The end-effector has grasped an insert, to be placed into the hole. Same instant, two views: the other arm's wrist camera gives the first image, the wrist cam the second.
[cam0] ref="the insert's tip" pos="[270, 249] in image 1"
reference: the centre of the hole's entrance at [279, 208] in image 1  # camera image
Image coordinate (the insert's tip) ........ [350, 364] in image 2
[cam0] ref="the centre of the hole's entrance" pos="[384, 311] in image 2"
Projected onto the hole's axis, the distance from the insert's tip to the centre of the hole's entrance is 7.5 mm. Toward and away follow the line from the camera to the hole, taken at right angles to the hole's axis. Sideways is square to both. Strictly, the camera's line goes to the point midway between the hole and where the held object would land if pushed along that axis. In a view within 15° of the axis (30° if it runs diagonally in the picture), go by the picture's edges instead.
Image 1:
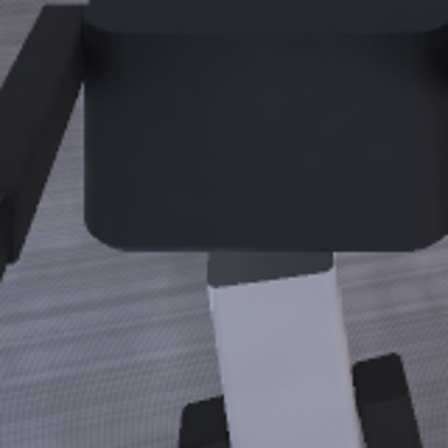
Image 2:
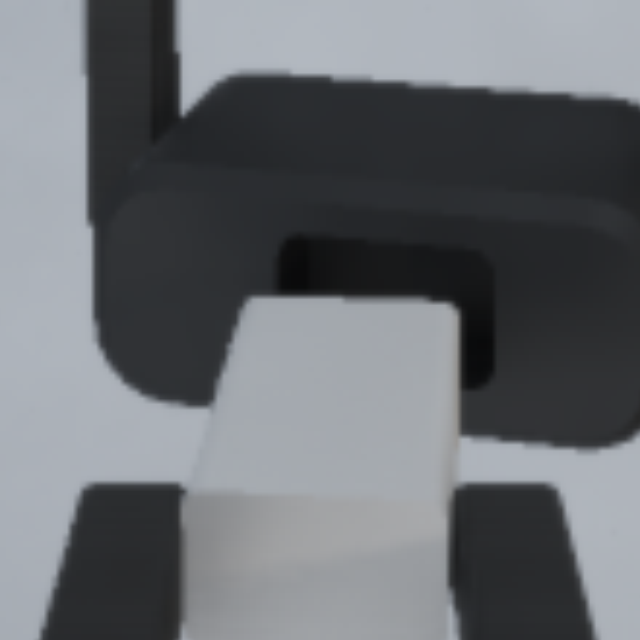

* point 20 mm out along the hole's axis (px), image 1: [280, 340]
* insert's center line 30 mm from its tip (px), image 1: [297, 436]
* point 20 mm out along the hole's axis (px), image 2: [334, 412]
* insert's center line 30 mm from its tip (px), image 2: [314, 568]
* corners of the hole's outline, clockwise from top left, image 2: [277, 231], [495, 251], [493, 393], [277, 370]
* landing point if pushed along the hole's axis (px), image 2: [368, 328]
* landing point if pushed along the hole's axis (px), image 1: [269, 200]

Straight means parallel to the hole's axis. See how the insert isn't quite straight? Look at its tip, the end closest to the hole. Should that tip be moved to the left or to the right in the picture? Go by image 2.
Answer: Right

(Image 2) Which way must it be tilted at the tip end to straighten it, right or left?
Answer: right

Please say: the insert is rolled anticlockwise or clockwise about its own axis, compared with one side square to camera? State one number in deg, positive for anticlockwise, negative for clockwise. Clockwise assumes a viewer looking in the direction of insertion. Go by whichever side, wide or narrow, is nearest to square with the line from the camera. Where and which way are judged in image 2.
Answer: 9

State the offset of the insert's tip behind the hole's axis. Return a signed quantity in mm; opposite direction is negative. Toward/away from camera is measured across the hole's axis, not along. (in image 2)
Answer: 2

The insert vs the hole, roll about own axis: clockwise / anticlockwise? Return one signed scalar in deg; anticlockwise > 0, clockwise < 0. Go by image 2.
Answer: 0

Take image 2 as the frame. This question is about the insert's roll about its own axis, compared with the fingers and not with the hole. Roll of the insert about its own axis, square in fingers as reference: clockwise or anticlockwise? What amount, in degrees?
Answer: anticlockwise, 1°
